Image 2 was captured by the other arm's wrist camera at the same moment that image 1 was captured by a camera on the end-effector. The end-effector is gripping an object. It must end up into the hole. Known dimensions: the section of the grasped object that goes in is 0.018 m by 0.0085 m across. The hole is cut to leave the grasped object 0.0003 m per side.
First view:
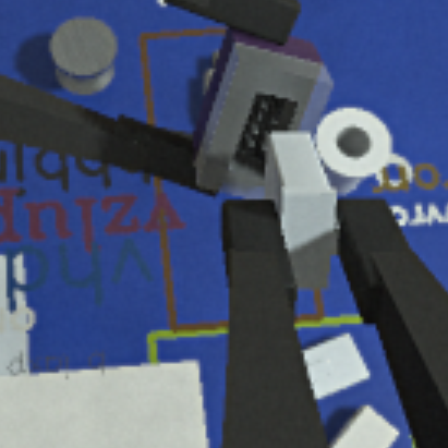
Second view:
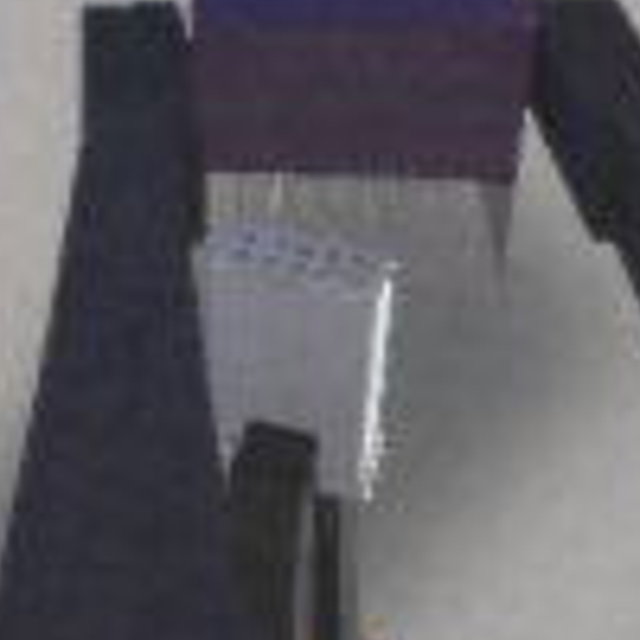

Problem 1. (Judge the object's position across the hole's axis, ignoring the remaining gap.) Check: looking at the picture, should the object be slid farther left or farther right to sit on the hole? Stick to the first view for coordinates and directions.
Farther left
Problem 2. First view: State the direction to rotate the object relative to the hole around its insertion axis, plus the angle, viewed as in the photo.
clockwise, 16°
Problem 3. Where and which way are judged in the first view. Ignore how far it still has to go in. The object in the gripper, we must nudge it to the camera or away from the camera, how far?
To the camera, 4.8 mm.
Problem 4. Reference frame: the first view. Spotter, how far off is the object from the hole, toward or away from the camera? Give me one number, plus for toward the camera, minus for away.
-4.8 mm
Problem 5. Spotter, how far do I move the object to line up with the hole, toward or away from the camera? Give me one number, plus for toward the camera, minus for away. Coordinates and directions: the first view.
+4.8 mm
